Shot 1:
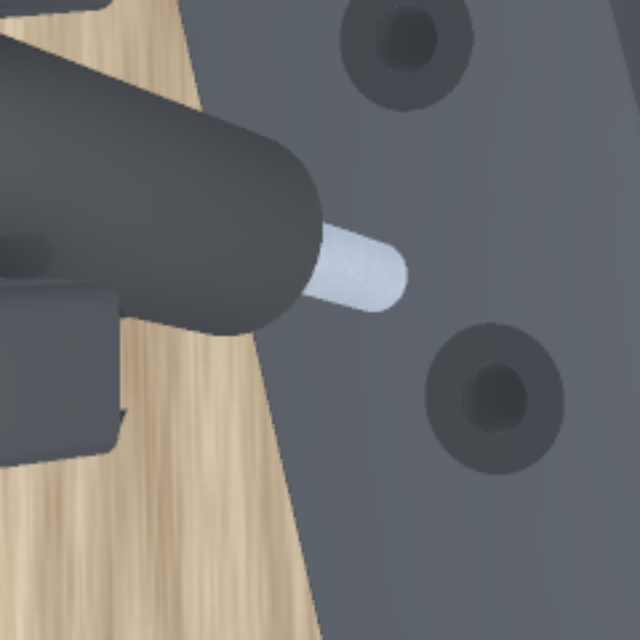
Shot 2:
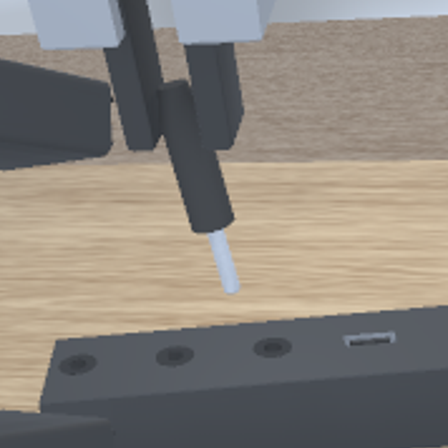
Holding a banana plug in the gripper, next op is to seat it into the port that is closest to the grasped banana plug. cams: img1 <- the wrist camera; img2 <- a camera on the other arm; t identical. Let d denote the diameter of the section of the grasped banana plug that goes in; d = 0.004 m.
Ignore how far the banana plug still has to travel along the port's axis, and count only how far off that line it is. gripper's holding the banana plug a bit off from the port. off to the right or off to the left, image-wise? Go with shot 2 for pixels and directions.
to the left
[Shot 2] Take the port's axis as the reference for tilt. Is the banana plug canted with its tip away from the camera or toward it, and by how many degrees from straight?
Tip toward the camera, 2°
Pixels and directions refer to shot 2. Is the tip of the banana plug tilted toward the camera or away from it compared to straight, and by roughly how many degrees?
Toward the camera, 2°
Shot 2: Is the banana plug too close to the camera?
No.
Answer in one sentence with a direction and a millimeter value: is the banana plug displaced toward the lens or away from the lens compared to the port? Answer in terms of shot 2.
It is displaced 1.3 mm away from the lens.
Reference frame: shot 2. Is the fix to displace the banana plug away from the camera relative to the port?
No
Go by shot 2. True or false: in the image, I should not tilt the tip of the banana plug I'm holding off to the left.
False
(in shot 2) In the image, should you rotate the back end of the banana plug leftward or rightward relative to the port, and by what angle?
Rightward, 10°
